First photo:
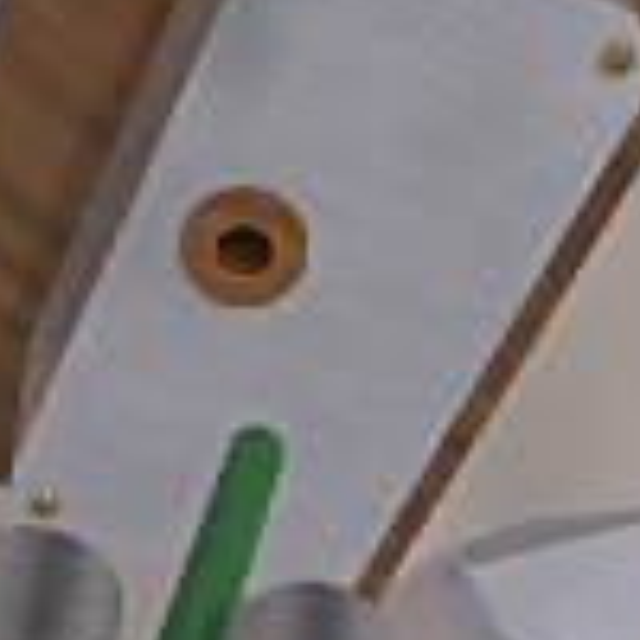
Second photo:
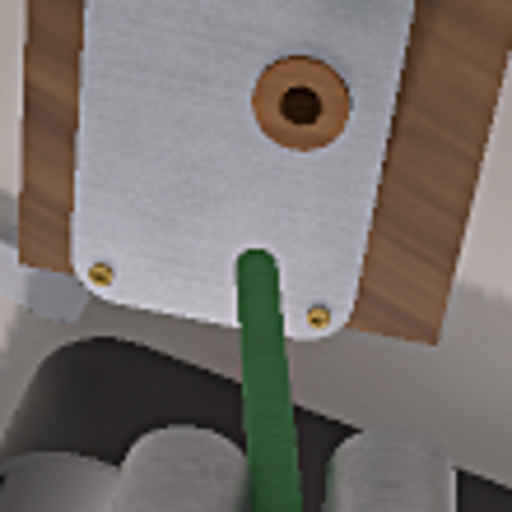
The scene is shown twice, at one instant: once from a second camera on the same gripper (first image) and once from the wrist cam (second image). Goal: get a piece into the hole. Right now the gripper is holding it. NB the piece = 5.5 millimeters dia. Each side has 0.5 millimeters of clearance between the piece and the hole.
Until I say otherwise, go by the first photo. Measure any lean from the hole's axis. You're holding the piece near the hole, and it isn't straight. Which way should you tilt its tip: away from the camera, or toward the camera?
toward
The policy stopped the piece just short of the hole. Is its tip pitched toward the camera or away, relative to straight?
Its tip is pitched away from the camera.
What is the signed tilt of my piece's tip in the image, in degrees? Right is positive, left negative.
9°
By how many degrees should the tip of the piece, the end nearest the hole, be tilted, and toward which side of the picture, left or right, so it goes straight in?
9° to the left
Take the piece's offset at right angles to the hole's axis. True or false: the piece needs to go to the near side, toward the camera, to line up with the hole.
False
